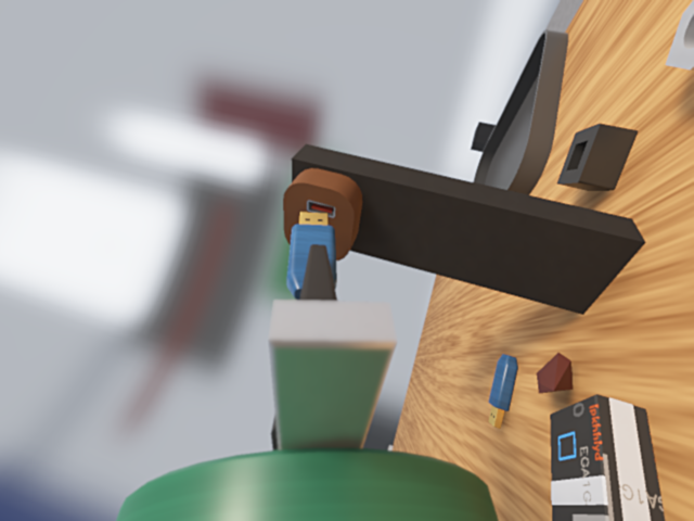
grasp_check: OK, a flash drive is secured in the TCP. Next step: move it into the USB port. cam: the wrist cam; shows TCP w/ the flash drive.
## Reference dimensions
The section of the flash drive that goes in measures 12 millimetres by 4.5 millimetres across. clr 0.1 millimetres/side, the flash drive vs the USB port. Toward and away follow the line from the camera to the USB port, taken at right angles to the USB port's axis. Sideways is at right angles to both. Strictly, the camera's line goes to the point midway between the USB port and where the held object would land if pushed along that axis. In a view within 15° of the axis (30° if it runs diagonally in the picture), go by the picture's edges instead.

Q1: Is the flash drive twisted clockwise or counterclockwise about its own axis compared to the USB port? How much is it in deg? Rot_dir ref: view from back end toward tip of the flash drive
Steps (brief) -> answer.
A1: Across its tip, its midline runs from x=300, y=216 to x=327, y=217
Matched to the USB port, that would run from x=300, y=216 to x=327, y=217
So it's rolled about 0°
Answer: 0°
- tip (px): x=313, y=216
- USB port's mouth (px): x=321, y=208
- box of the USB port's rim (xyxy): [308, 201, 334, 216]
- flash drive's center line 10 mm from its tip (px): x=313, y=230
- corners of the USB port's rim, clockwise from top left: x=308, y=201, x=334, y=207, x=333, y=216, x=308, y=210
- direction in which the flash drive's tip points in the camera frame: [-0.05, -0.67, 0.74]
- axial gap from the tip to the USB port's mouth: 7.1 mm
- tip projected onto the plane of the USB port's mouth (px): x=319, y=208
